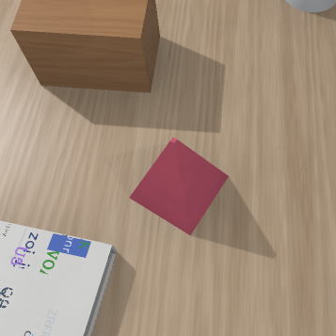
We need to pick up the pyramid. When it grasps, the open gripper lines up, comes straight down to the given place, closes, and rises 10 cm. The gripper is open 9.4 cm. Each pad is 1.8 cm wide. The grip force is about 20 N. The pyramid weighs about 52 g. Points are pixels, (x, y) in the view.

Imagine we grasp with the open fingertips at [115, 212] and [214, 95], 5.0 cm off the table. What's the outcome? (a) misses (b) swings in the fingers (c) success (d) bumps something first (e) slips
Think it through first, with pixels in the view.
Way in: clear.
The fingers overlap it by 1.7 cm from their tips.
Width at the pads: 1.4 cm
Once gripped, the pads press on it about 20° from head-on.
Weight: about 52 g
Center of mass: [178, 176], 0.2 cm horizontally from the middle of where it's gripped
The pads can hold that.
Answer: c
